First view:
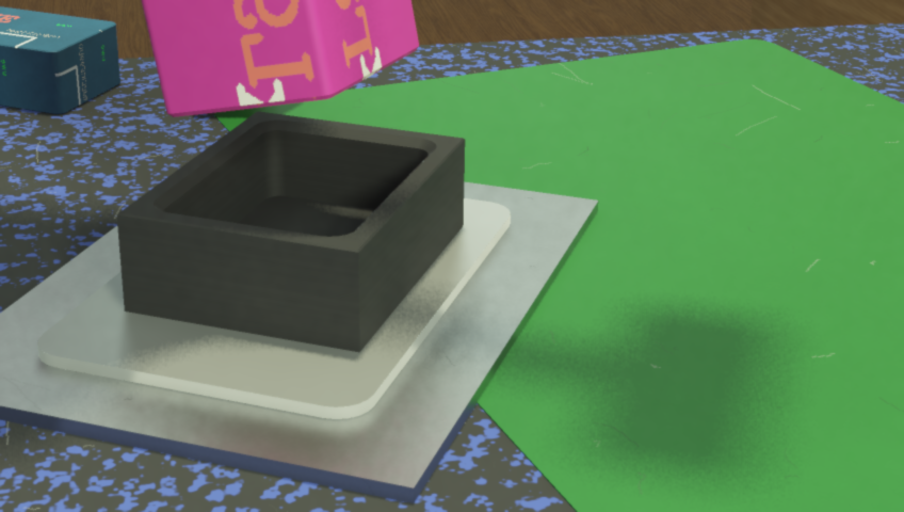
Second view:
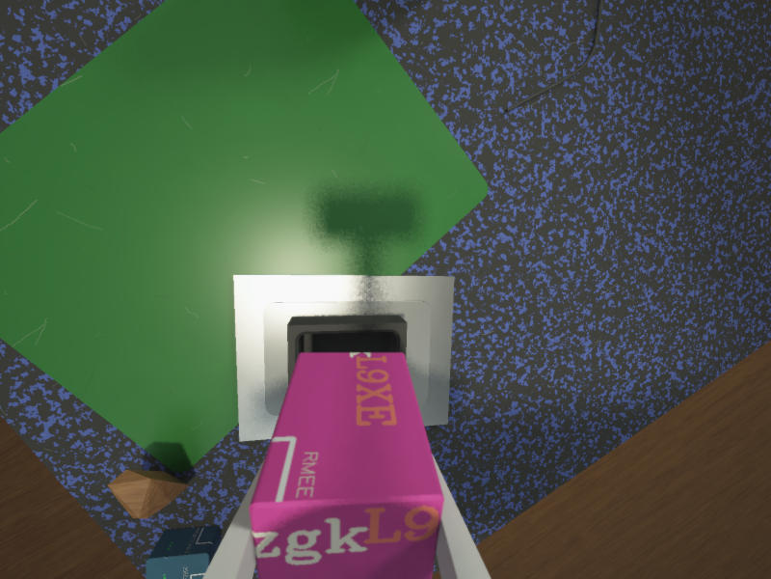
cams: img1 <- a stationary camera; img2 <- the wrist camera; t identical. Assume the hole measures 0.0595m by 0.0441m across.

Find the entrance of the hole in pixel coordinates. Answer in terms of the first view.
(302, 173)
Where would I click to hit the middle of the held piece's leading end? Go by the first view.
(299, 82)
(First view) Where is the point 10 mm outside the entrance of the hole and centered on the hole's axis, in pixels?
(301, 132)
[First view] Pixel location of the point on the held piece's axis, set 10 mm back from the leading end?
(291, 38)
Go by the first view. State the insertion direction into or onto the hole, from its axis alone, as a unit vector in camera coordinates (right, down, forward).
[-0.01, 0.91, 0.42]
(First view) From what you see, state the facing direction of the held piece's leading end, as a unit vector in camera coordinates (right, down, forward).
[0.17, 0.95, 0.27]
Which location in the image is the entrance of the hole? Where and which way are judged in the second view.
(348, 369)
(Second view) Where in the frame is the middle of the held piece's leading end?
(351, 383)
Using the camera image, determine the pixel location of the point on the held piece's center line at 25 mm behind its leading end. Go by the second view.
(351, 417)
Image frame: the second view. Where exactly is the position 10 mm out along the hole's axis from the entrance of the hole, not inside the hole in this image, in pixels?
(350, 375)
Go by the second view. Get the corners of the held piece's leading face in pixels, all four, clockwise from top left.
(300, 353), (402, 353), (398, 411), (302, 413)
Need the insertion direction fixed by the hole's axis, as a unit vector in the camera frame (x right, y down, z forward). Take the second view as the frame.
[-0.18, -0.11, 0.98]
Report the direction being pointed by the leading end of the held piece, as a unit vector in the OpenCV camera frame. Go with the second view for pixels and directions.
[-0.08, -0.33, 0.94]
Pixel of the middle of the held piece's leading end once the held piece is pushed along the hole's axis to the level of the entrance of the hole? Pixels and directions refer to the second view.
(348, 369)
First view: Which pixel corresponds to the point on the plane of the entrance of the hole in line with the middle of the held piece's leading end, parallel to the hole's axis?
(302, 172)
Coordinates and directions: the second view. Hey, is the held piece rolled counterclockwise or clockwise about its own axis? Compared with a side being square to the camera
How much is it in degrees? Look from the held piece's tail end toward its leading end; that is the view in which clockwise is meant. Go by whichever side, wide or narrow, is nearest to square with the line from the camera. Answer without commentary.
0.0°
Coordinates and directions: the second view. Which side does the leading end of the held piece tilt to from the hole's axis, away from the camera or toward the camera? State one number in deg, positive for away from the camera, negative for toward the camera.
-12.0
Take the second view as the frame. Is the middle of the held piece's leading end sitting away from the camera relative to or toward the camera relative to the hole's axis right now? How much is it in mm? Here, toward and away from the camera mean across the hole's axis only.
0.0 mm
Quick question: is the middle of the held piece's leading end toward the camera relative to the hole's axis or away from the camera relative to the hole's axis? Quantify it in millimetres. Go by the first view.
0.0 mm
